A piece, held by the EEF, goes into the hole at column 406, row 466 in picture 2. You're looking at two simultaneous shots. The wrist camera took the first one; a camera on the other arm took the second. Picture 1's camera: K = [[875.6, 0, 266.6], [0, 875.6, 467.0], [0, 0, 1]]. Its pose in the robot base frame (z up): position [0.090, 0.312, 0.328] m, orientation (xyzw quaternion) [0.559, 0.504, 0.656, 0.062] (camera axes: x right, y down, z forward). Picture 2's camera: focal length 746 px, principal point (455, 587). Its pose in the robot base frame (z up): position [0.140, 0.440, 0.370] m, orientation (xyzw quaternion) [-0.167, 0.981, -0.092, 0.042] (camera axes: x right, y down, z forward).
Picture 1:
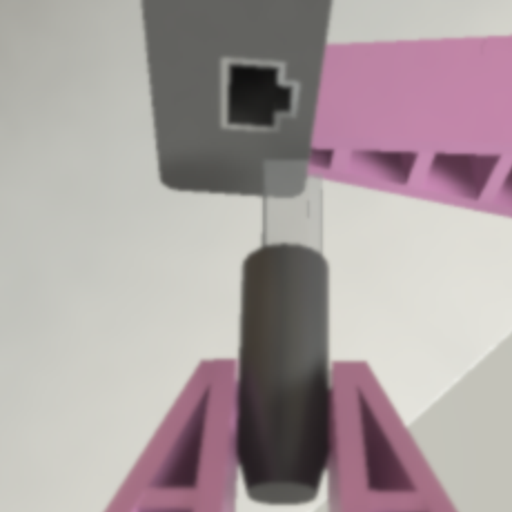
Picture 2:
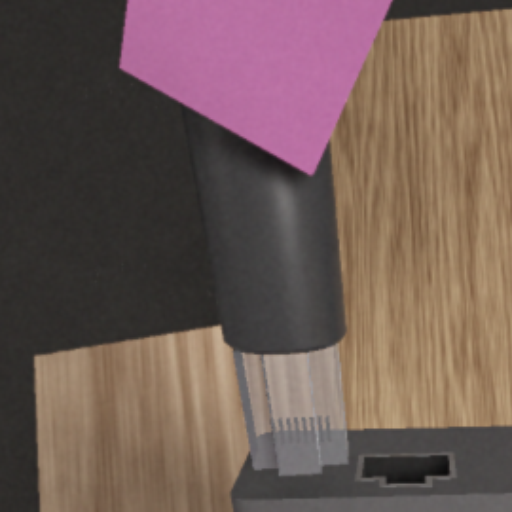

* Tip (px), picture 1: (286, 183)
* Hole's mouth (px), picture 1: (252, 96)
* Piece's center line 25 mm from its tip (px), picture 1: (284, 328)
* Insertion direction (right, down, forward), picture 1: [0.04, -0.94, 0.33]
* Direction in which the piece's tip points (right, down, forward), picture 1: [0.02, -0.95, 0.32]
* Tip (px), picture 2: (302, 457)
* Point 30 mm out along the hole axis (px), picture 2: (395, 227)
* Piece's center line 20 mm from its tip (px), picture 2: (280, 293)
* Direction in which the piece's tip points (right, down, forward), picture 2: [0.01, 0.82, 0.57]
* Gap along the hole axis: 4.3 mm
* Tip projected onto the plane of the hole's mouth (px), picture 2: (306, 487)
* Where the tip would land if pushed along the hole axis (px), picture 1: (287, 160)
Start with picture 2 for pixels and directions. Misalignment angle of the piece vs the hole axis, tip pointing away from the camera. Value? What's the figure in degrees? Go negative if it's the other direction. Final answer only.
1
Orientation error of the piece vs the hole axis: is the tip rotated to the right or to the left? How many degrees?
0°
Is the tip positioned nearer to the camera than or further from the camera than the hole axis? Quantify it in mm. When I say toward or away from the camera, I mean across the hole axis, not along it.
4.7 mm nearer
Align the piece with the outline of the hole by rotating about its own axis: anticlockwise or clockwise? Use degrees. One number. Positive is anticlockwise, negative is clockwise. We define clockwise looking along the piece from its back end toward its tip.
-5
